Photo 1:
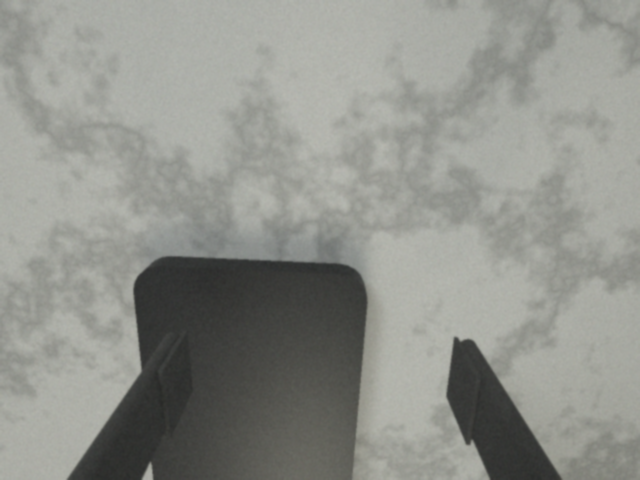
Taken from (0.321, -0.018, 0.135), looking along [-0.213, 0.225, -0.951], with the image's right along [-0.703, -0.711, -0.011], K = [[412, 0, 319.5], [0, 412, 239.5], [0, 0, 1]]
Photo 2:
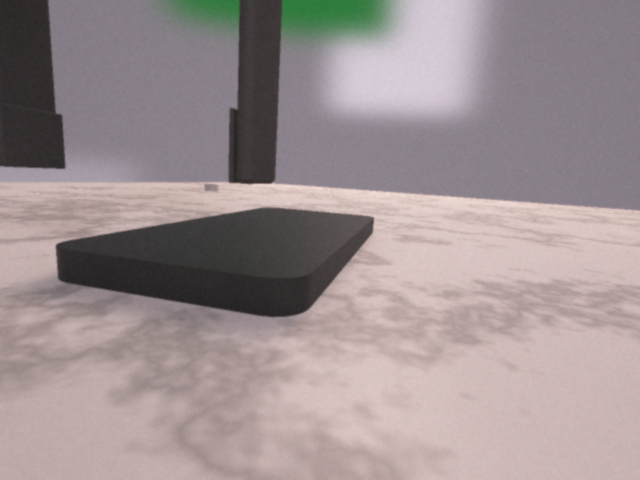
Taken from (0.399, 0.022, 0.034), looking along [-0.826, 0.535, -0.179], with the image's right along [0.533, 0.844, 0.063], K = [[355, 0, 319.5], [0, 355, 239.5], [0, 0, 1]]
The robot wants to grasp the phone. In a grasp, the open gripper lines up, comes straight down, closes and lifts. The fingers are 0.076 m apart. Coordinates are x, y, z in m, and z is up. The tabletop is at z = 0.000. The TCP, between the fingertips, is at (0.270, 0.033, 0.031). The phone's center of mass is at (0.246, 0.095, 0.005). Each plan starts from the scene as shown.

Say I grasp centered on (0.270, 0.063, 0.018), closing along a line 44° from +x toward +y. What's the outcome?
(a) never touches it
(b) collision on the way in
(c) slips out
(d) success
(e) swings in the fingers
a

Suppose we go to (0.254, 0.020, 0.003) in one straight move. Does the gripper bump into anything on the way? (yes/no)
yes

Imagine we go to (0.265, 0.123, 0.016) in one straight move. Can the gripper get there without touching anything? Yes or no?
Yes

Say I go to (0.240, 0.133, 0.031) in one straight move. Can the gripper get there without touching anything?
Yes
